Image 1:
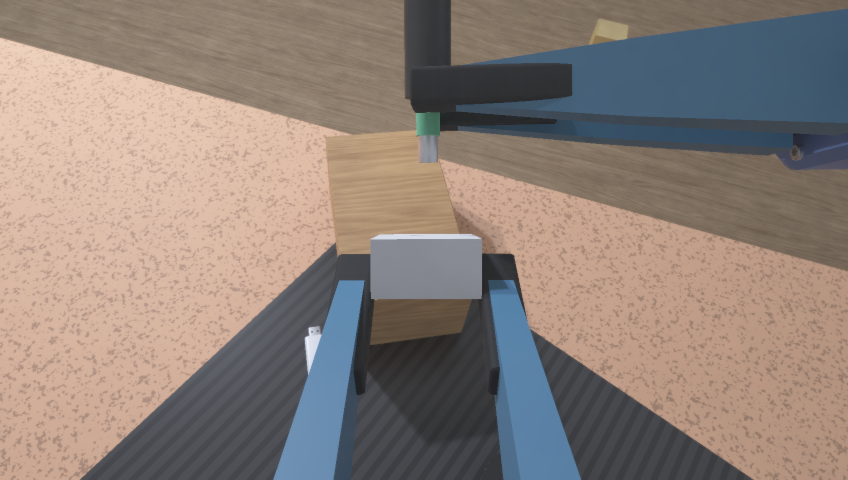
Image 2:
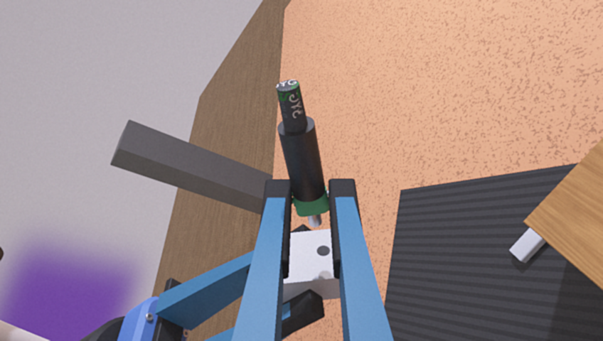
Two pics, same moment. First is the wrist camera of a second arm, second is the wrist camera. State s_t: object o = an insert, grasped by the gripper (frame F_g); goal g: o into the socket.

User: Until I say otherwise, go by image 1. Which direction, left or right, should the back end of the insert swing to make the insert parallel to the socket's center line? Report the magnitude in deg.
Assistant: 0.0°
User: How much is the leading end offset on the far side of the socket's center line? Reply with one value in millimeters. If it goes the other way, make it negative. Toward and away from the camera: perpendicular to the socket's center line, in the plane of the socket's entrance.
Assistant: -2.7
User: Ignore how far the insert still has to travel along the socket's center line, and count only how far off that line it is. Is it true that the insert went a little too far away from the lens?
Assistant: No
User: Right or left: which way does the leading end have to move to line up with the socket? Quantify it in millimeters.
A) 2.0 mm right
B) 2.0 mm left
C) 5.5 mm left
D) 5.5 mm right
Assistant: B
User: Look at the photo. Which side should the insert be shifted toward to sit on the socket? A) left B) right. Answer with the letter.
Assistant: A
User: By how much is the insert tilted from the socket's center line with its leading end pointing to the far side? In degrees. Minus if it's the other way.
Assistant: 4.8
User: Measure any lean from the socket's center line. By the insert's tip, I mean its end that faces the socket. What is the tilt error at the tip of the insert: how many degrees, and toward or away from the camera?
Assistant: 4.8° away from the camera
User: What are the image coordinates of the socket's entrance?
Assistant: (421,235)
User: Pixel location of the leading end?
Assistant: (427,162)
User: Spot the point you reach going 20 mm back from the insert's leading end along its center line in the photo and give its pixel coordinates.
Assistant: (427,94)
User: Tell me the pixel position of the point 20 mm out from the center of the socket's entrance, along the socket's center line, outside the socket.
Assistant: (421,169)
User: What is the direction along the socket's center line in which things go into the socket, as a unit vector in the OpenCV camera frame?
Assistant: [0.00, 1.00, 0.04]
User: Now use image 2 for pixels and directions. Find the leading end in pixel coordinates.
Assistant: (315,222)
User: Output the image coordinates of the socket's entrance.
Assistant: (323,250)
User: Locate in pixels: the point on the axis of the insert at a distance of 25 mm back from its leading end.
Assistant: (306,179)
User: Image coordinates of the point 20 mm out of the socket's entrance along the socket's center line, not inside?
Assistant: (321,221)
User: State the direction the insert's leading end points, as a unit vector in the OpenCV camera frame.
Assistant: [0.17, 0.77, 0.61]
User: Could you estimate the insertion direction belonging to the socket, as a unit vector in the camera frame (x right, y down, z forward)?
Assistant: [0.09, 0.78, 0.61]
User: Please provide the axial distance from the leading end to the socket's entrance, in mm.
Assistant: 21.8 mm
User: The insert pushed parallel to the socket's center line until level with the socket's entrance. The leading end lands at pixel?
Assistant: (318,254)
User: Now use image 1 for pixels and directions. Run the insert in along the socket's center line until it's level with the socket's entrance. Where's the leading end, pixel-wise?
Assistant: (428,235)
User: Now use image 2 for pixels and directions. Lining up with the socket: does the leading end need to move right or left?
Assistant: Right
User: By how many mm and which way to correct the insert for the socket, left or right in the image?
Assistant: 2.6 mm right
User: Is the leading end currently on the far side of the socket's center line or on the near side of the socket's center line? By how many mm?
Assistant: Near side, 2.1 mm
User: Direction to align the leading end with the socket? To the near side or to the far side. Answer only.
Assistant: Far side
